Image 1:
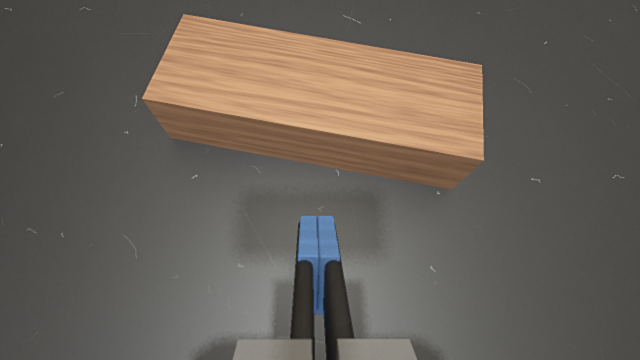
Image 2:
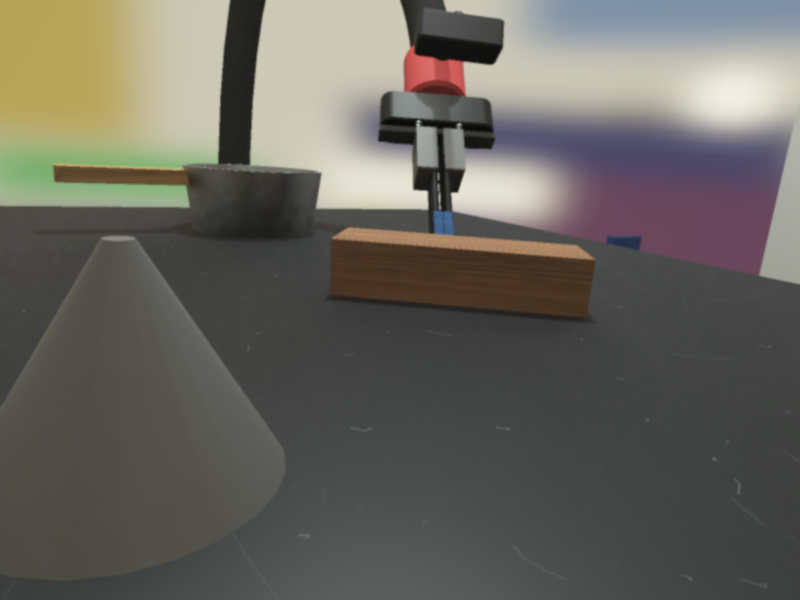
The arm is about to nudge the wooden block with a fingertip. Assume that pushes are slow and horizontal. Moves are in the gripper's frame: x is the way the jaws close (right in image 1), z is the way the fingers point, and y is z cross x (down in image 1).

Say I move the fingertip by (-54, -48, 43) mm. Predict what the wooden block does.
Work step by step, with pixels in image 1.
The push goes from (316, 241) to (212, 116).
In image 1, it goes mostly up.
The center of mass is at (319, 103). Projected to the push's height, it's at (318, 109).
The push's line passes left of the center of mass.
Pushing up, left of the center of mass, turns it clockwise.
Answer: It slides, and turns clockwise by about 15° (seen from above).

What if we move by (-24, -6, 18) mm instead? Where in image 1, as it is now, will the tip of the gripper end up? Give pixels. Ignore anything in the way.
(266, 212)

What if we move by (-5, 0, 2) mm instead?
(304, 238)

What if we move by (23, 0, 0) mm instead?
(367, 241)

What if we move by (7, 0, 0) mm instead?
(332, 240)
